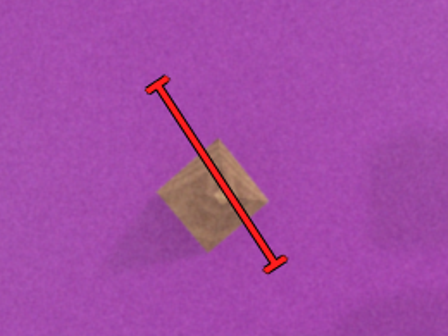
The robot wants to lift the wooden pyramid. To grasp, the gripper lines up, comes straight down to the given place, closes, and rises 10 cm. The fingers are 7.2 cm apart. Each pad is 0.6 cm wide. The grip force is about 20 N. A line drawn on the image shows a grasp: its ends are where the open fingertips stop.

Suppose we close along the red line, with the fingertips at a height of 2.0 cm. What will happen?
It's held firmly, and lifts cleanly.
